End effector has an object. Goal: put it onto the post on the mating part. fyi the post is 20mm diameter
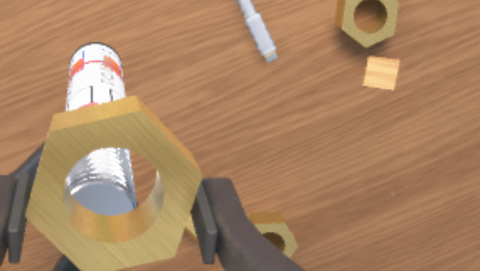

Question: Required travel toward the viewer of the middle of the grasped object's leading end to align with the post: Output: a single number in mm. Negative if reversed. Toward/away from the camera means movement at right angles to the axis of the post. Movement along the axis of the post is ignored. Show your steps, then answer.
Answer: Leading end at [111, 172], post at [98, 215]
Gap along the axis ≈ 16.8 mm
Pushed straight on, it lands at [109, 143]
Its miss has a component of 71.3 px toward the viewer
Scale that way ≈ 3.6 px/mm
Offset = 71.3 / 3.6 = 19.8 mm
So: -19.8
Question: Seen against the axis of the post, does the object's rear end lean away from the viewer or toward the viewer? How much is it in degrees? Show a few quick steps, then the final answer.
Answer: If it were straight, the object would be seen about 25° from end-on
It's seen about 16° from end-on
Its rear end leans 25 - 16 = 9° toward the viewer, so its leading end points away from the viewer
So: toward, 9 degrees
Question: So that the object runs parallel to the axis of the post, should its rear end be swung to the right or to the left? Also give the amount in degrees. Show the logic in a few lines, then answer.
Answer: Leading end at [111, 172]
10 mm back along its center line: [112, 186]
If it were straight, that would be at [112, 192]
The difference has a component of 0.3 px to the right
At about 4.75 px/mm, that's 0.3 / 4.75 = 0.1 mm
Its rear end leans asin(0.1 / 10) = 1° that way, so its leading end points to the left
So: left, 1 degree
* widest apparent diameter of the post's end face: 71 px
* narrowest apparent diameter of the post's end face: 62 px
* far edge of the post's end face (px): [100, 245]
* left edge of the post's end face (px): [63, 216]
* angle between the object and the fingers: 8 degrees
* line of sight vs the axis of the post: 28 degrees
